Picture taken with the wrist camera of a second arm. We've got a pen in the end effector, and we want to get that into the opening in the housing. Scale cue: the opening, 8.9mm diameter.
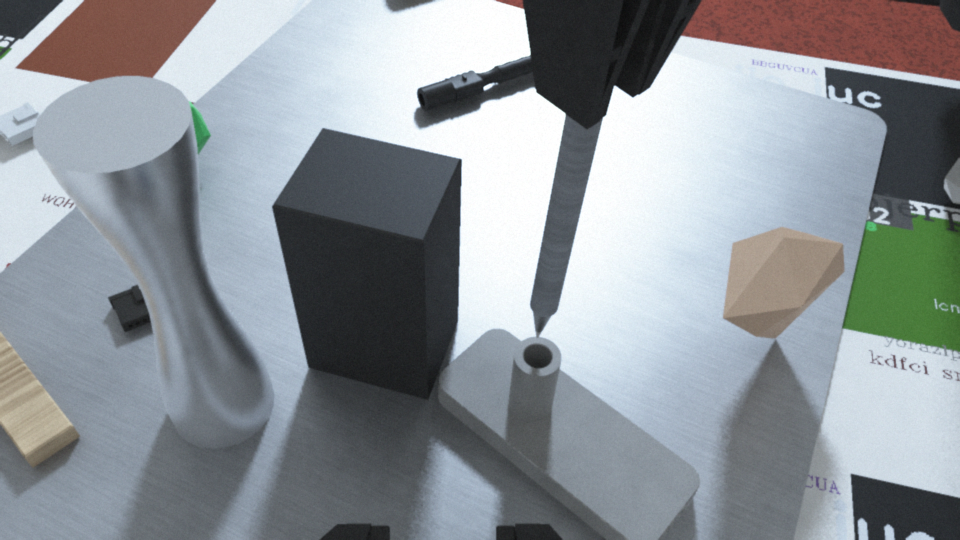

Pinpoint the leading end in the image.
[537, 336]
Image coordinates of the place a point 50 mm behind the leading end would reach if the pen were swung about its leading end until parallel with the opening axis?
[554, 225]
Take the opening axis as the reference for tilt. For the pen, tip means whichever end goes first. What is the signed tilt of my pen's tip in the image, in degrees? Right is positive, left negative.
-1.9°
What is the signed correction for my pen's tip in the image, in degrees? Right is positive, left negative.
1.9°
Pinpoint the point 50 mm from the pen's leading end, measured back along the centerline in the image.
[559, 232]
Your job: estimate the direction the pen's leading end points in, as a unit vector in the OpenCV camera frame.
[-0.06, 0.61, 0.79]
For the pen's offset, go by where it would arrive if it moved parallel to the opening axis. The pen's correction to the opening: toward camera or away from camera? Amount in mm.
Toward camera, 4.9 mm.
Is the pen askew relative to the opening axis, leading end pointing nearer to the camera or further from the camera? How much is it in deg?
further, 2.4 deg
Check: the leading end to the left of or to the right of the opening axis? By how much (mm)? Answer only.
left, 1.0 mm
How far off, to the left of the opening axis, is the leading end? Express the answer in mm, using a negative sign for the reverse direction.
1.0
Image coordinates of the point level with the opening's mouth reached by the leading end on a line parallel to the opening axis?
[536, 342]
